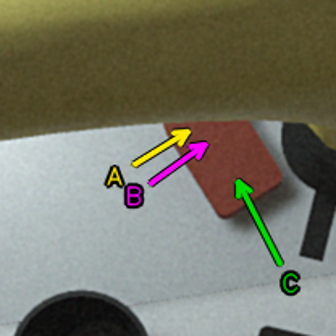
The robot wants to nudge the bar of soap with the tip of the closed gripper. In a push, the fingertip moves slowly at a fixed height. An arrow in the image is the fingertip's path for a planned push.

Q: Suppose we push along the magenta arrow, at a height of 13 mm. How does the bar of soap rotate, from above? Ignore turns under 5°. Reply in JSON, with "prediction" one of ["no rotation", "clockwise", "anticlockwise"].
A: {"prediction": "clockwise"}
